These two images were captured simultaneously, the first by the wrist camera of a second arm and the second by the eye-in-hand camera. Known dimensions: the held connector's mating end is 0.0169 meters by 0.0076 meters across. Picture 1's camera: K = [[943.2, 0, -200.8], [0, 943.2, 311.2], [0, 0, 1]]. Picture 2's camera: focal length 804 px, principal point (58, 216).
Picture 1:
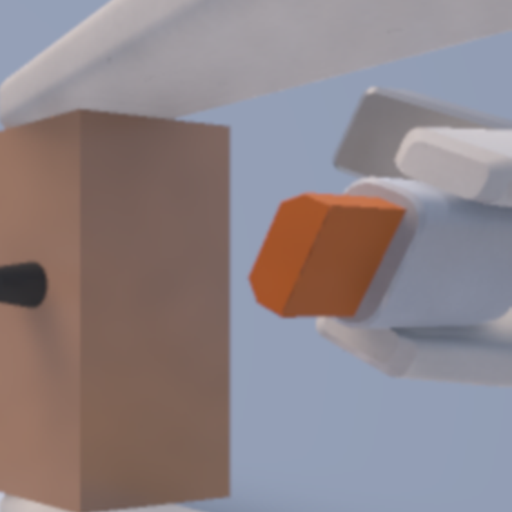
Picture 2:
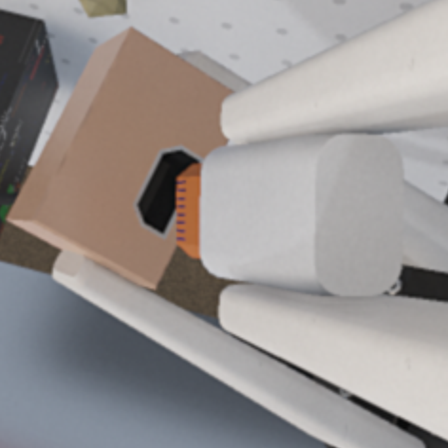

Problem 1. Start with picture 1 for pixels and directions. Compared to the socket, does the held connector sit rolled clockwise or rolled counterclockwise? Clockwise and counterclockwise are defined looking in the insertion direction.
Counterclockwise

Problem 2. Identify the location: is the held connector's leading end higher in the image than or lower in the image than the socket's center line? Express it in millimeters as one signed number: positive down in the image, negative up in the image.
-5.2

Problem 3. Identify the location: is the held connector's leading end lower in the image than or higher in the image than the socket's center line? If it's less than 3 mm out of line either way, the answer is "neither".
Higher
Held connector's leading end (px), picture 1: (283, 251)
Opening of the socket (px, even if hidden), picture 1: (180, 287)
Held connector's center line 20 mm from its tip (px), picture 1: (376, 254)
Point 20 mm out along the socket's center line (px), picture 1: (286, 288)
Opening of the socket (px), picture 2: (165, 188)
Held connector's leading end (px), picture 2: (195, 210)
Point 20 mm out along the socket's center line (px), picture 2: (209, 185)
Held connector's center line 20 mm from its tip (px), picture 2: (249, 212)
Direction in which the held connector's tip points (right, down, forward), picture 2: [-0.26, -0.02, 0.96]
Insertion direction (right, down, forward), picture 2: [-0.27, -0.01, 0.96]
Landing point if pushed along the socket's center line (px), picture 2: (154, 210)
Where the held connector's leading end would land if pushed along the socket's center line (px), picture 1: (180, 247)

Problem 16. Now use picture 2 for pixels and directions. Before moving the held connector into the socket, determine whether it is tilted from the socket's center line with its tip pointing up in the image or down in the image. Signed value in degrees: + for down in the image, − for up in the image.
0
